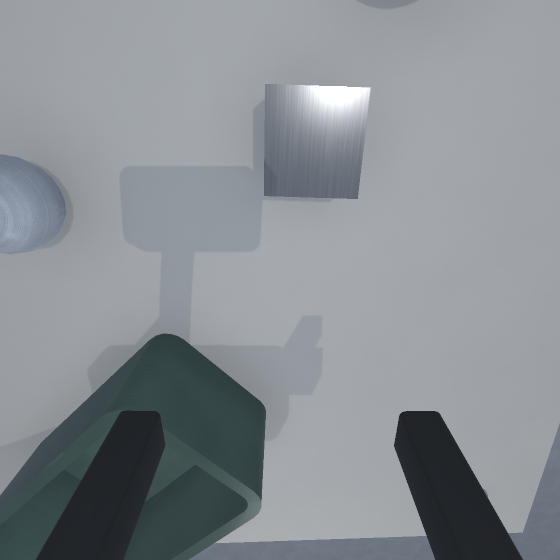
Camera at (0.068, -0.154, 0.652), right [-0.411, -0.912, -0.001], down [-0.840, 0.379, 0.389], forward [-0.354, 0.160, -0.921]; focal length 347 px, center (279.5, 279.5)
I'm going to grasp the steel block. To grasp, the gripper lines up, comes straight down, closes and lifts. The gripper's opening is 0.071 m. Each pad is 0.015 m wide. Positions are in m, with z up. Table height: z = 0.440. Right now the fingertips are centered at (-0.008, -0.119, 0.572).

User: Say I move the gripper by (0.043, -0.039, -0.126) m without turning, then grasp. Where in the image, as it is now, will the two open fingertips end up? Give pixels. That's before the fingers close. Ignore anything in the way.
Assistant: (249, 186) and (372, 186)

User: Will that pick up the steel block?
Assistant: Yes

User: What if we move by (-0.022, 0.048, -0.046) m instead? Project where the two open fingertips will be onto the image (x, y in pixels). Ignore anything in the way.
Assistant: (131, 416) and (282, 416)

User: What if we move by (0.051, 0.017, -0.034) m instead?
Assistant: (74, 269) and (276, 269)

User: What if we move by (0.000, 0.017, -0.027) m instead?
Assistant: (148, 386) and (332, 387)

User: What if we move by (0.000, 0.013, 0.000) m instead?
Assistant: (129, 441) and (357, 441)

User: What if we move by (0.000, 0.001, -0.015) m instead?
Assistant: (174, 394) and (379, 395)

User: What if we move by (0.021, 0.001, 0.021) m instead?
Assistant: (83, 439) and (394, 440)
